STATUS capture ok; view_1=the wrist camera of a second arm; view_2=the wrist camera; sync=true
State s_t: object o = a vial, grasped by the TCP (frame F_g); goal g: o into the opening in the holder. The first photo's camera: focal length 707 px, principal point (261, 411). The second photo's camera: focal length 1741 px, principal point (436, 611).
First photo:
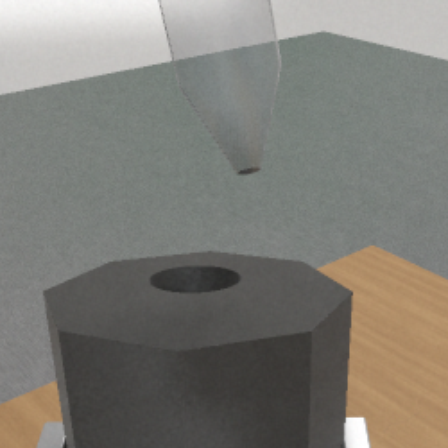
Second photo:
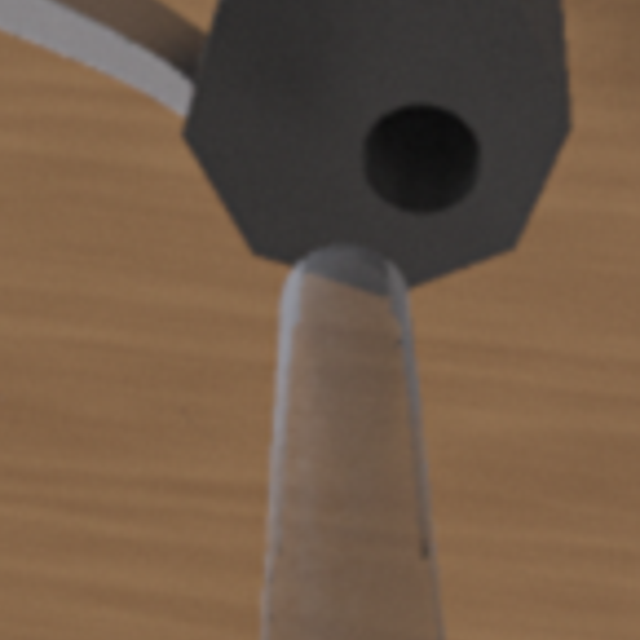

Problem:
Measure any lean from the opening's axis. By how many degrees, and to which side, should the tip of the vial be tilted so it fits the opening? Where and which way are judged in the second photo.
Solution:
3° to the right

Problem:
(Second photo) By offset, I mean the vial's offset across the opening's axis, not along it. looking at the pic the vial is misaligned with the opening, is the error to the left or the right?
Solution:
to the left

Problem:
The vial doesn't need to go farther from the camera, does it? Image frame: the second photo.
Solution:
No, it doesn't.

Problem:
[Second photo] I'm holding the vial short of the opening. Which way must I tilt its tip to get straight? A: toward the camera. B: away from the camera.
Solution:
A
